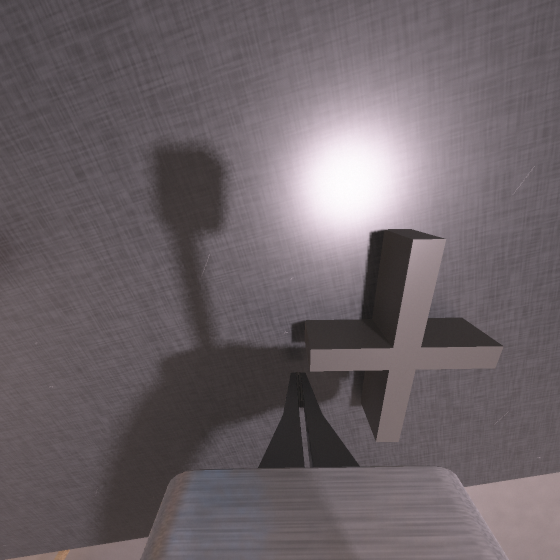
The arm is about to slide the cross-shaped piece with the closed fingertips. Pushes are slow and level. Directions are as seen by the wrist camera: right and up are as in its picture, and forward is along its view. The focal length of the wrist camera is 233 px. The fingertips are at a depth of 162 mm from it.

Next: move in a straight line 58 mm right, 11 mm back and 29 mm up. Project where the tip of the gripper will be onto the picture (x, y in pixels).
(388, 338)

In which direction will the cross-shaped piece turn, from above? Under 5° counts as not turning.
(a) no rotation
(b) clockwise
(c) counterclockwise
a
